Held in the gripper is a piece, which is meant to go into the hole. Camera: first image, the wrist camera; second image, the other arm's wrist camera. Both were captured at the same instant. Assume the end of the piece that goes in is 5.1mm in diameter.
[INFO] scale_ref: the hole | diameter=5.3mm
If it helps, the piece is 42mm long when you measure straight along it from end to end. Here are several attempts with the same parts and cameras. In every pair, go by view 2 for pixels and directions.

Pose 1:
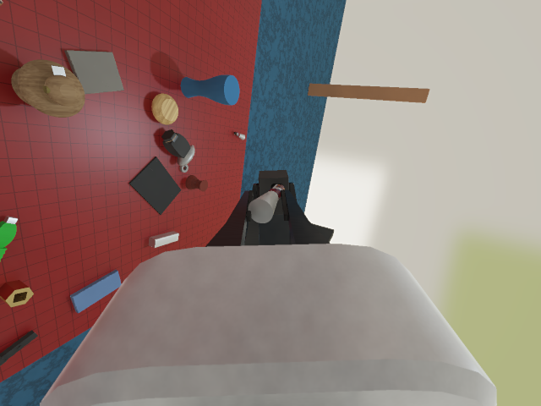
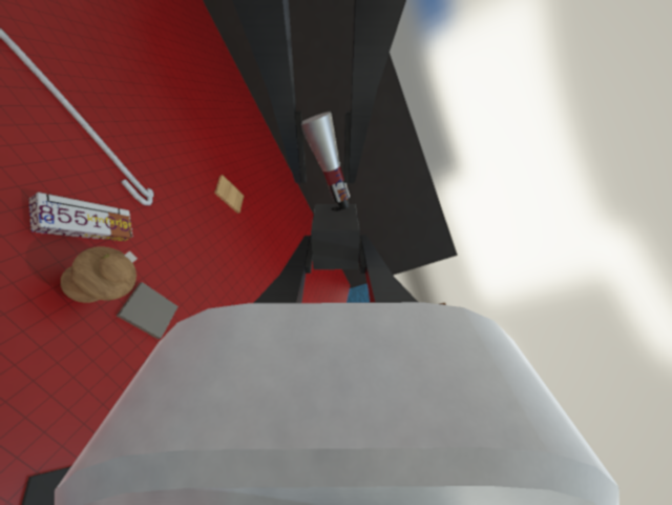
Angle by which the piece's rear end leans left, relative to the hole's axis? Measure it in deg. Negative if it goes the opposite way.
18.0
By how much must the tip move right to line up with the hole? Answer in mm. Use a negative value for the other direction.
-4.0
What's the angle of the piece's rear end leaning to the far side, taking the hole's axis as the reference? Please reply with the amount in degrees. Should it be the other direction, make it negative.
-0.6
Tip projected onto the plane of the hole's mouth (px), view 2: (344, 208)
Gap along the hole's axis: 0.9 mm

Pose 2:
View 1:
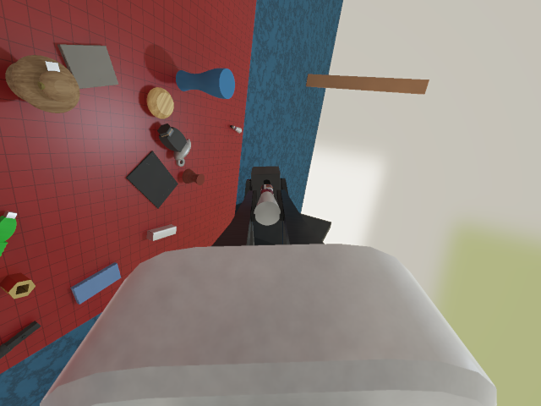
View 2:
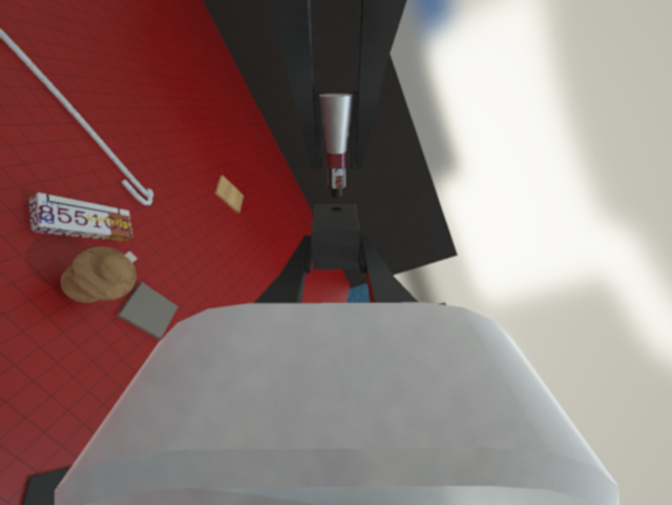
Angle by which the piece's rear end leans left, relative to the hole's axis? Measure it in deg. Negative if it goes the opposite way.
0.0
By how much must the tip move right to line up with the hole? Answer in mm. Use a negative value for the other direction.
0.0
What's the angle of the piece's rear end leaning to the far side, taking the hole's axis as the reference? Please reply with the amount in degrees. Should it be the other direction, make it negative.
0.0
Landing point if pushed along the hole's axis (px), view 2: (336, 209)
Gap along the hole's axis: 7.1 mm

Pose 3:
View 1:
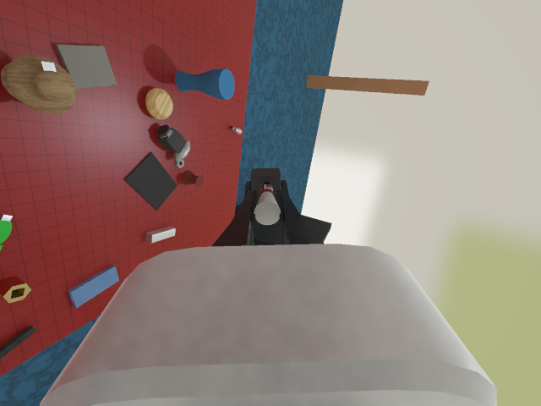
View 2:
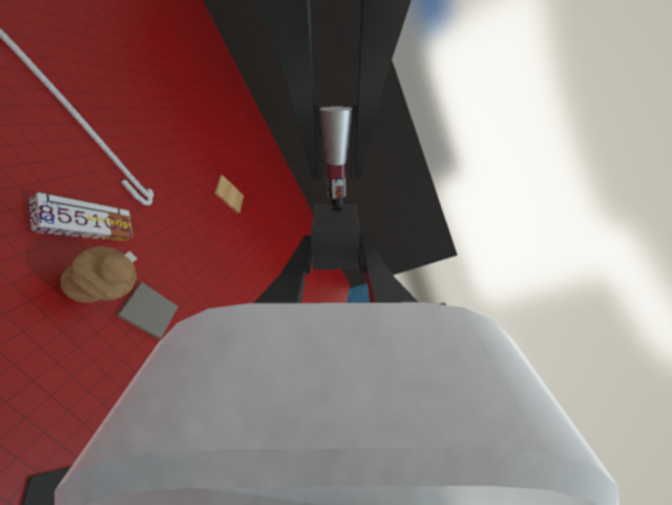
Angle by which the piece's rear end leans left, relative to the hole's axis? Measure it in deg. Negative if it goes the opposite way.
0.0
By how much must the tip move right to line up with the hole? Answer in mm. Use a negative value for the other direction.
0.0
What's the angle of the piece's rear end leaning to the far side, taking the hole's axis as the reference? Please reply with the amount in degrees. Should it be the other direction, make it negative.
0.0
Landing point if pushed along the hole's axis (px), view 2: (336, 209)
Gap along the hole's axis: 2.3 mm
